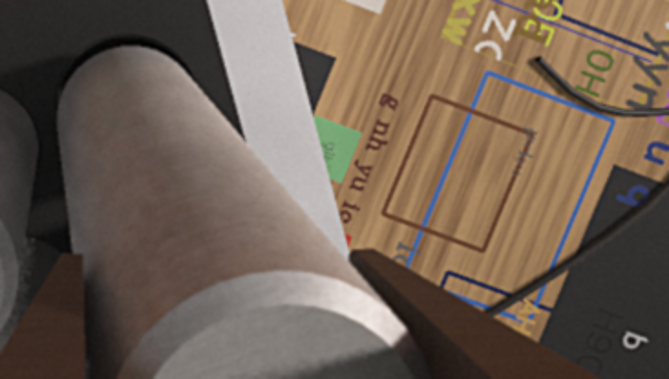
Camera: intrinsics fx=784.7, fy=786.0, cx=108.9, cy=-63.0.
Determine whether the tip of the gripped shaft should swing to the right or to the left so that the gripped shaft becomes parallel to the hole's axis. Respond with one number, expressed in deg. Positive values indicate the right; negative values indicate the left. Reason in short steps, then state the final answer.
Tip at (128, 115)
50 mm back along its center line: (168, 205)
If it were straight, that would be at (148, 206)
The difference has a component of 19.8 px to the right
At about 6.32 px/mm, that's 19.8 / 6.32 = 3.1 mm
Its tail end leans asin(3.1 / 50) = 4° that way, so its tip points to the left
Answer: 4
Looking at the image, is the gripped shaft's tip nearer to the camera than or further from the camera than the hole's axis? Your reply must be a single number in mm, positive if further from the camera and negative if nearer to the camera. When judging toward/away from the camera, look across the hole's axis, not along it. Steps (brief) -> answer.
Tip at (128, 115), hole at (126, 106)
Gap along the axis ≈ 7.6 mm
Pushed straight in, it lands at (126, 105)
Its miss has a component of 0.8 px nearer to the camera
Scale that way ≈ 4.25 px/mm
Offset = 0.8 / 4.25 = 0.2 mm
Answer: -0.2
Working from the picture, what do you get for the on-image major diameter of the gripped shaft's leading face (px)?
125
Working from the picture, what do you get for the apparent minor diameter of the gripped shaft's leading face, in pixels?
120
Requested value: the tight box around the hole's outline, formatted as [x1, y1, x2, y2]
[57, 38, 194, 173]
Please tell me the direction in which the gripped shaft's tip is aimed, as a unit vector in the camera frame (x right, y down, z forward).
[-0.10, -0.06, 0.99]
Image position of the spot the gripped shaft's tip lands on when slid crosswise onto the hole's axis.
(128, 116)
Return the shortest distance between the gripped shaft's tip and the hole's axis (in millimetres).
0.2
